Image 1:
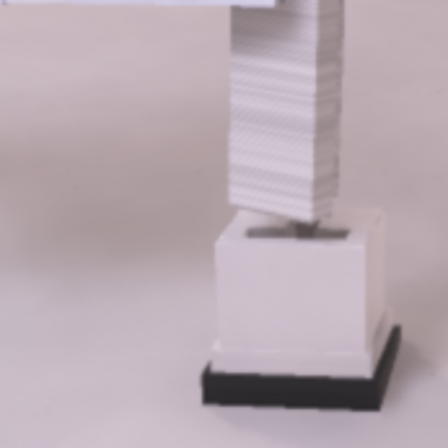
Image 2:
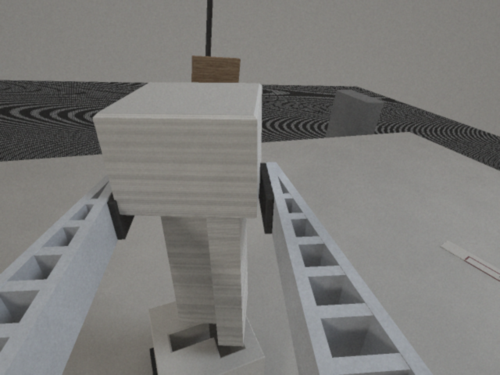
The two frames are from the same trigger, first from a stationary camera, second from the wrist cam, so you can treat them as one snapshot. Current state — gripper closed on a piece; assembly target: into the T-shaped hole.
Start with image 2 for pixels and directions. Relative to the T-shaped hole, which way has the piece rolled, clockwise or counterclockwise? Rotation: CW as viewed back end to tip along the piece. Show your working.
Across its tip, its midline runs from (185, 316) to (243, 318)
Matched to the T-shaped hole, that would run from (185, 327) to (241, 308)
So it's rolled about 25° clockwise
Final answer: Clockwise
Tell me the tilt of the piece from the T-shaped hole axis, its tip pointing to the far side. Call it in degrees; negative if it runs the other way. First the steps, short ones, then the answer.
If it were straight, the piece would be seen about 36° from end-on
It's seen about 39° from end-on
Its back end leans 39 - 36 = 3° to the far side, so its tip points to the near side
Final answer: -3
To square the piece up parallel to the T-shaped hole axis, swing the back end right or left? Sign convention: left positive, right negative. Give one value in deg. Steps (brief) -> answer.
Tip at (214, 317)
50 mm back along its center line: (205, 228)
If it were straight, that would be at (207, 231)
The difference has a component of 1.3 px left
At about 2.73 px/mm, that's 1.3 / 2.73 = 0.5 mm
Its back end leans asin(0.5 / 50) = 1° that way, so its tip points right
Final answer: -1
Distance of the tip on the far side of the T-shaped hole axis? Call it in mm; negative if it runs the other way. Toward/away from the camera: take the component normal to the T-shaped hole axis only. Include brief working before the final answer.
Image 2: tip at (214, 317), T-shaped hole at (202, 331)
Image 1: tip at (298, 206), T-shaped hole at (301, 224)
Let g be the gap along the axis, d the offset away from image 2's camera, and s the offset to the right in image 2
s ≈ 5.7 mm
In image 2 it looks 4.7 mm out along the axis: 0.57 g + 0.82 d - 0.03 s = 4.7
In image 1 it looks 5.1 mm out along the axis: 0.97 g - 0.09 d - 0.24 s = 5.1
Solving: g = 6.8 mm, d = 1.2 mm
Final answer: 1.2
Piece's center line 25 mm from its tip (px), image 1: (300, 120)
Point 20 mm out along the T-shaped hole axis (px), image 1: (300, 157)
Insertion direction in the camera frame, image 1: [0.01, 0.90, 0.44]
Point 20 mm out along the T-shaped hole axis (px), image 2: (199, 302)
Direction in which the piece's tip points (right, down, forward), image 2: [0.00, 0.86, 0.50]
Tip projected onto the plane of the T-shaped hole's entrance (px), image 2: (214, 326)
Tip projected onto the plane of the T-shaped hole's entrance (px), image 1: (299, 230)
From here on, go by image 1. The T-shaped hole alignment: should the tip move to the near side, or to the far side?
Far side
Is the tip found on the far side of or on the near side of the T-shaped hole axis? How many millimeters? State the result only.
Near side, 5.8 mm
